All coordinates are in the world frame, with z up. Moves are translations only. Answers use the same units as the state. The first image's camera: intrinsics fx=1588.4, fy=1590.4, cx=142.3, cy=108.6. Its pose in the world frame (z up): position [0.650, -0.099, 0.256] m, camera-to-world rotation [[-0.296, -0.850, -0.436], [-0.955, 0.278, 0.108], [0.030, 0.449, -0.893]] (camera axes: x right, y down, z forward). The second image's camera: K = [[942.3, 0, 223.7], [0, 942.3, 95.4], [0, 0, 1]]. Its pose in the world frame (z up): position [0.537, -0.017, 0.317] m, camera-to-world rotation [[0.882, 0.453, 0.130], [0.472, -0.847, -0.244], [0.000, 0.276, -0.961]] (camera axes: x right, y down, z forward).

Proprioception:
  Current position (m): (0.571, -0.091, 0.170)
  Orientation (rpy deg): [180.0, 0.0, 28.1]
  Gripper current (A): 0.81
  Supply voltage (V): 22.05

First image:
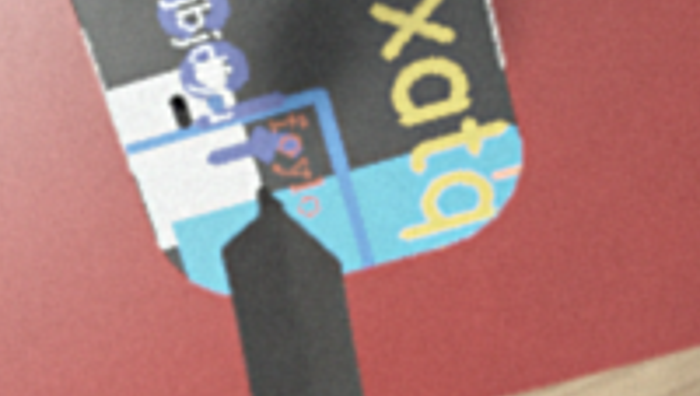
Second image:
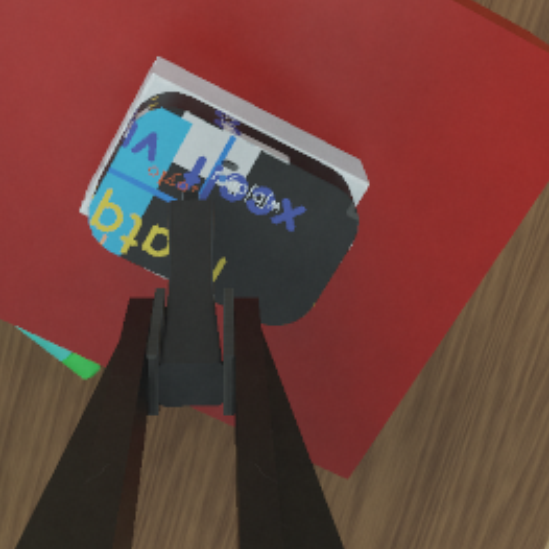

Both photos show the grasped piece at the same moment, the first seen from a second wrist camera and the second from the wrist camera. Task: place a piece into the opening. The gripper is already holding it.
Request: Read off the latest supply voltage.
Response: 22.05 V
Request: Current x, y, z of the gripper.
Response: (0.571, -0.091, 0.170)
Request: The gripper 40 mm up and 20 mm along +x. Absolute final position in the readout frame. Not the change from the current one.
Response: (0.591, -0.091, 0.210)
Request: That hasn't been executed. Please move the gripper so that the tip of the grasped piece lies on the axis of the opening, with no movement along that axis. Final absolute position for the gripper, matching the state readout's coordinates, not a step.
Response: (0.578, -0.084, 0.170)
